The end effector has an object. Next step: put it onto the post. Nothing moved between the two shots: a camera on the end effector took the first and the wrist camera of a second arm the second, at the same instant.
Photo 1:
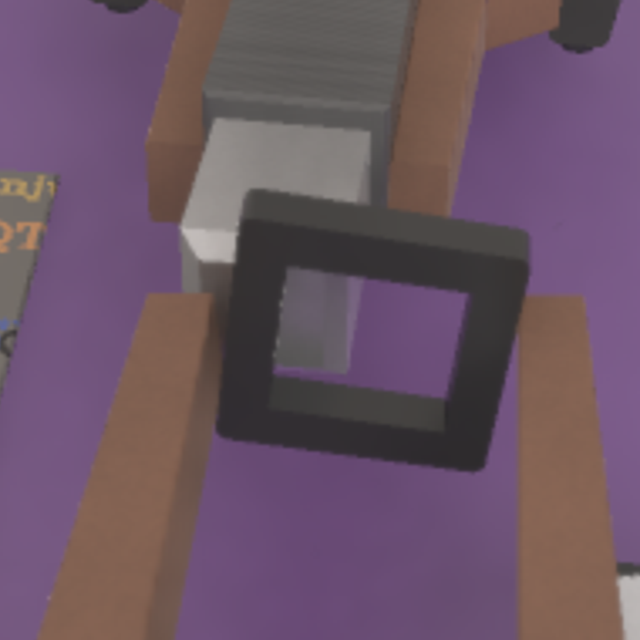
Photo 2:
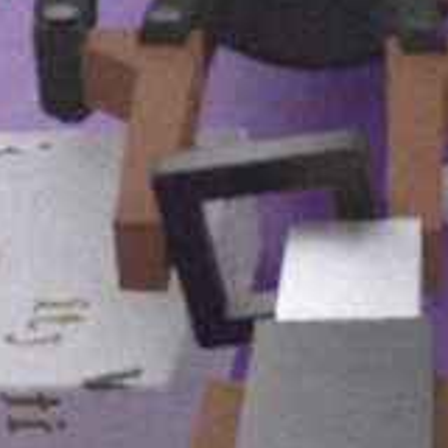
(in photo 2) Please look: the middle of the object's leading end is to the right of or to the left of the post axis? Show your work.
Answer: Leading end at (276, 254), post at (360, 266)
Gap along the axis ≈ 1.0 mm
Pushed straight on, it lands at (275, 258)
Its miss has a component of 84.5 px left
Scale that way ≈ 8.2 px/mm
Offset = 84.5 / 8.2 = 10.3 mm
Answer: Left
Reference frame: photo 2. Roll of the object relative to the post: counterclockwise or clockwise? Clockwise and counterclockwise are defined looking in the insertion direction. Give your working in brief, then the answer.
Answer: Across its leading end, its midline runs from (173, 268) to (379, 240)
Matched to the post, that would run from (171, 258) to (380, 250)
So it's rolled about 6° clockwise
Answer: Clockwise
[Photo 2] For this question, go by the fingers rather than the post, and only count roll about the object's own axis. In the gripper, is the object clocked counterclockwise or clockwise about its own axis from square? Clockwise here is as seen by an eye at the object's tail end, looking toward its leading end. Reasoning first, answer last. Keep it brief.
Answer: Across its leading end, its midline runs from (173, 268) to (379, 240)
Square in the fingers, that would run from (170, 251) to (381, 256)
So it's rolled about 10° clockwise
Answer: Clockwise
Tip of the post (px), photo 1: (262, 315)
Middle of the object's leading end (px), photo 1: (371, 319)
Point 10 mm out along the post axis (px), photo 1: (246, 381)
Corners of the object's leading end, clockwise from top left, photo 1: (245, 183), (533, 228), (484, 440), (220, 403)
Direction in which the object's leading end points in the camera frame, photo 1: [-0.02, -0.65, 0.76]
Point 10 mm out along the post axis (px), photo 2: (363, 223)
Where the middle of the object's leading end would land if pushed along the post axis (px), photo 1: (372, 312)
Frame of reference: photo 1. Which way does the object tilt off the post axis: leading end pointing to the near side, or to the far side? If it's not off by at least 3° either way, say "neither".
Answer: neither
